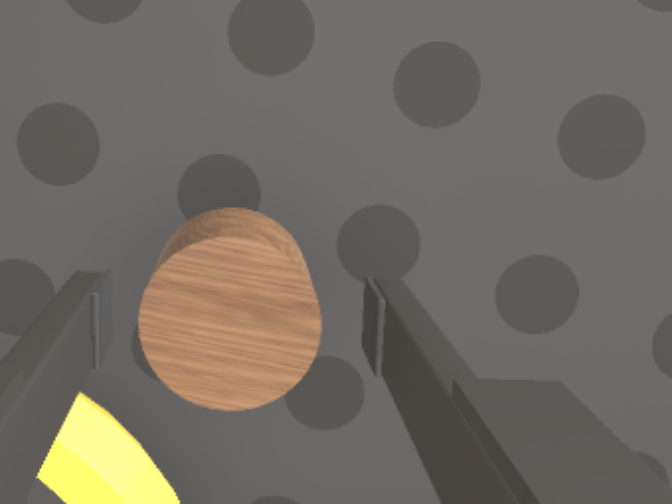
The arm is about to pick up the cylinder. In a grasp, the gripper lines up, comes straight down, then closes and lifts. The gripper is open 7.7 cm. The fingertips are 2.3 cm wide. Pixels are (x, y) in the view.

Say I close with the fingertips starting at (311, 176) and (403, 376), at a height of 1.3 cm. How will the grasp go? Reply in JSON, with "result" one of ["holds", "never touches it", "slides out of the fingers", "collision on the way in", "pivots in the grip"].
{"result": "never touches it"}
